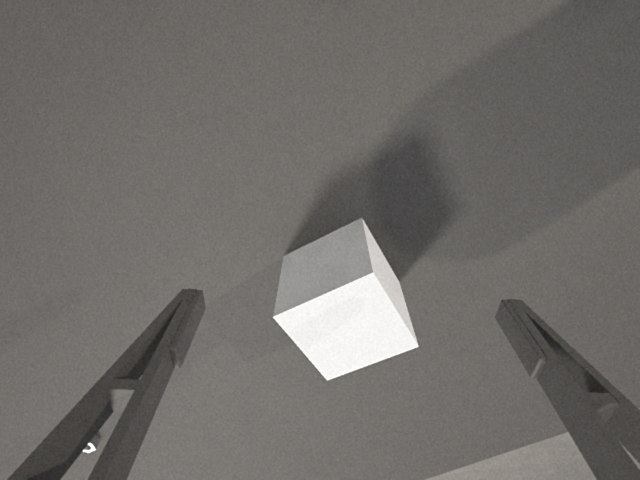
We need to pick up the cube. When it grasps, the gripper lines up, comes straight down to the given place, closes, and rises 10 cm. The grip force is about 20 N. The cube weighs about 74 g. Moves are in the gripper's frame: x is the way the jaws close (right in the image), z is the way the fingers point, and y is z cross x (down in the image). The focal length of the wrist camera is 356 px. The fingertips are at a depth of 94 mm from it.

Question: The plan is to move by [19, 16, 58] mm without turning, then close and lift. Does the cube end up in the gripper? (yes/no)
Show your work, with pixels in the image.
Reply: Open fingertips: [294, 239] and [474, 245]
Their height above the table: 18 mm
Way in: clear.
The fingers overlap it by 25 mm from their tips.
They only catch its edge, so the first finger pushes it aside.
Answer: no
